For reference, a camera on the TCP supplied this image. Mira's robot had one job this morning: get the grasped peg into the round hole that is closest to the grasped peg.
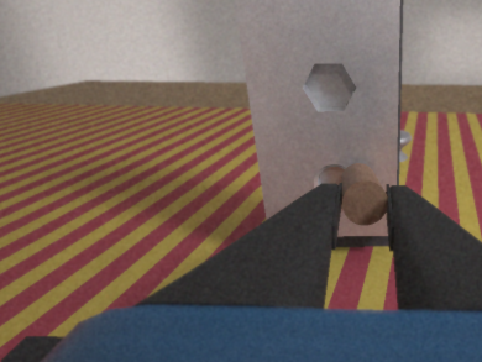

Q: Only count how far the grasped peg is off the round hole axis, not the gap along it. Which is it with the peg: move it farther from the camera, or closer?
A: Move it farther from the camera, 5.7 mm.
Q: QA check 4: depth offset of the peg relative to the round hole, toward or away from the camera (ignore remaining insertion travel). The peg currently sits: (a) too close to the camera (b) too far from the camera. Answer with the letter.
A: a
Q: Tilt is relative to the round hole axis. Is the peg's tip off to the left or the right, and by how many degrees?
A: The left, 3°
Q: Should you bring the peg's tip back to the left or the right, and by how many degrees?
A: The right, 3°
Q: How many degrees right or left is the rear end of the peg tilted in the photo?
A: 3° right.
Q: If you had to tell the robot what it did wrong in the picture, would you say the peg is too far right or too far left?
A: I'd say it's too far right.
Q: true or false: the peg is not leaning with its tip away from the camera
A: false
